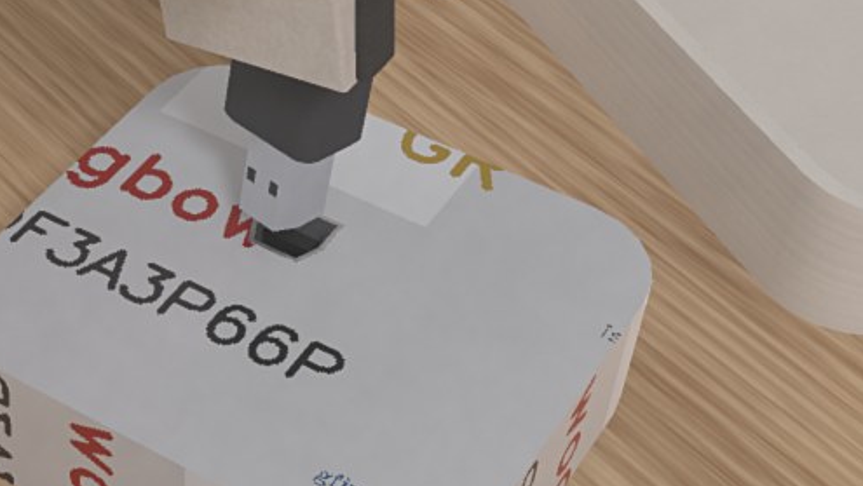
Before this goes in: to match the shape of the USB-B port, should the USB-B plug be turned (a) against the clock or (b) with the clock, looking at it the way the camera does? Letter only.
a

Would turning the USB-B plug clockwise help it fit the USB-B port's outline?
No.

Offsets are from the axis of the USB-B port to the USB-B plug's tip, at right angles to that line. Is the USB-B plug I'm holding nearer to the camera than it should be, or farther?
It's farther than it should be.

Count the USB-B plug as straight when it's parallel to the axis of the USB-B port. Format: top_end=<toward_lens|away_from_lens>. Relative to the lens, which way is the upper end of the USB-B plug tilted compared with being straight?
top_end=away_from_lens

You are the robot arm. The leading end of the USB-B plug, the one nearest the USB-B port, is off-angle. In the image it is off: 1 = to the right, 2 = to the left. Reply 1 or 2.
2

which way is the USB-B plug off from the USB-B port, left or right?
left

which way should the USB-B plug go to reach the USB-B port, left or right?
right

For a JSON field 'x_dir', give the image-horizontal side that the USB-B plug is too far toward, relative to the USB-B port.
left
